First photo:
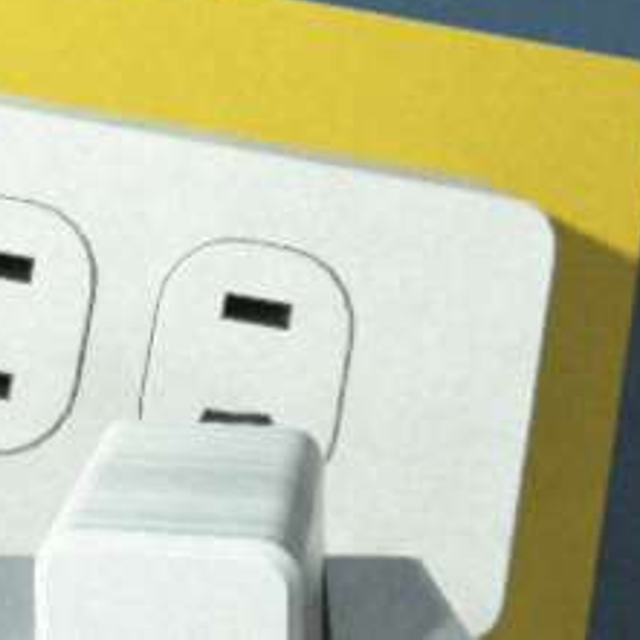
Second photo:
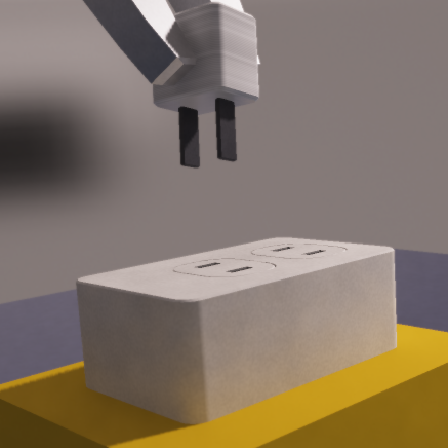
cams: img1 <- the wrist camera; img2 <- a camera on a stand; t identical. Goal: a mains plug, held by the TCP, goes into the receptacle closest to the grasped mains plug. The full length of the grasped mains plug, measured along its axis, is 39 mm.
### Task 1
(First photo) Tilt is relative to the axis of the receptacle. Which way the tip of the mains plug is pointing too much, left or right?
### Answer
It points too much to the right.
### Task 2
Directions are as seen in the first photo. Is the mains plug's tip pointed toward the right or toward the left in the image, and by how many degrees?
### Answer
Toward the right, 11°
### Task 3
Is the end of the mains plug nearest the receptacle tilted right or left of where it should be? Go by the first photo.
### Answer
right
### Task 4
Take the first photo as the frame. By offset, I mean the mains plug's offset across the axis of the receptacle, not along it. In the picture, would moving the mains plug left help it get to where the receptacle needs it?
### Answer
No
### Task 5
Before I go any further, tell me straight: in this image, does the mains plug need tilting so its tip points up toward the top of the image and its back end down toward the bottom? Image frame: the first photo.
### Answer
No
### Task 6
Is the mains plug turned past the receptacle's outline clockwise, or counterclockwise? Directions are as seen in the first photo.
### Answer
counterclockwise
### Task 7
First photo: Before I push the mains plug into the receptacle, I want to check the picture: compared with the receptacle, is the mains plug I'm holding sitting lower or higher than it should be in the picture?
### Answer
lower
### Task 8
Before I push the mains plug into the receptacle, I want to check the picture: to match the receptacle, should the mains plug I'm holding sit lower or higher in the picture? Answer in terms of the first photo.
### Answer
higher
